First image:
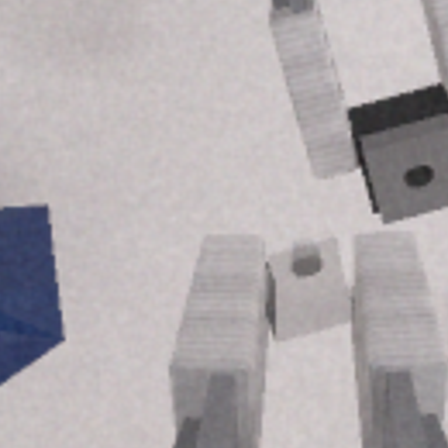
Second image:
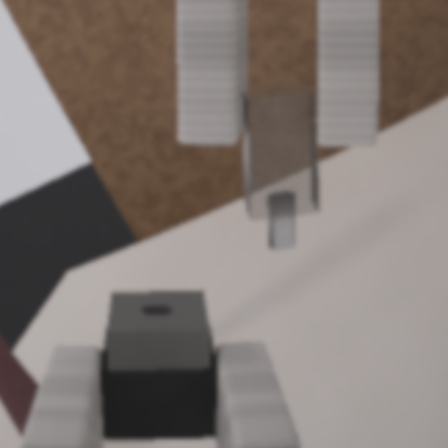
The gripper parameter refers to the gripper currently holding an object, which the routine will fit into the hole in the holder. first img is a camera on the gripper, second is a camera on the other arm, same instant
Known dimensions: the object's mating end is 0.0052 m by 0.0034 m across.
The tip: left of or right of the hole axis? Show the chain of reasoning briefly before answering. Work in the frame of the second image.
Tip at (282, 245), hole at (157, 309)
Gap along the axis ≈ 10.8 mm
Pushed straight in, it lands at (279, 297)
Its miss has a component of 121.8 px right
Scale that way ≈ 5.4 px/mm
Offset = 121.8 / 5.4 = 22.6 mm
Answer: Right

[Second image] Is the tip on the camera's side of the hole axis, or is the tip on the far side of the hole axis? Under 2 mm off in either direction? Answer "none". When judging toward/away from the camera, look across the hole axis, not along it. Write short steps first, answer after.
The second image: tip at (282, 245), hole at (157, 309)
The first image: tip at (305, 245), hole at (419, 176)
Let g be the gap along the axis, d the offset away from the second image's camera, and s the offset to the right in the second image
s ≈ 22.5 mm
In the second image it looks 10.9 mm out along the axis: 0.89 g + 0.46 d - 0.05 s = 10.9
In the first image it looks 5.4 mm out along the axis: 0.41 g + 0.9 d - 0.17 s = 5.4
Solving: g = 10.7 mm, d = 5.4 mm
Answer: Far side

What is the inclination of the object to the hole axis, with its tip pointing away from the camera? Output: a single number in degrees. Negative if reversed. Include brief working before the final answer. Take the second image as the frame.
Tip at (282, 245)
20 mm back along its center line: (280, 144)
If it were straight, that would be at (284, 140)
The difference has a component of 3.1 px towards the camera
At about 1.4 px/mm, that's 3.1 / 1.4 = 2.2 mm
Its rear end leans asin(2.2 / 20) = 6° that way, so its tip points away from the camera
Answer: 6
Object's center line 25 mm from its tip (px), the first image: (309, 303)
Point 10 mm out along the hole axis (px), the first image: (426, 198)
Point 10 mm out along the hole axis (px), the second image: (157, 260)
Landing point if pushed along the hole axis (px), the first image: (304, 220)

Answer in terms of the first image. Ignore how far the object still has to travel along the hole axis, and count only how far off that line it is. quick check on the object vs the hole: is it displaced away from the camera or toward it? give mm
away from the camera, 5.0 mm

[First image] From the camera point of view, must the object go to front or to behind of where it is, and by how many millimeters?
To front, 5.0 mm
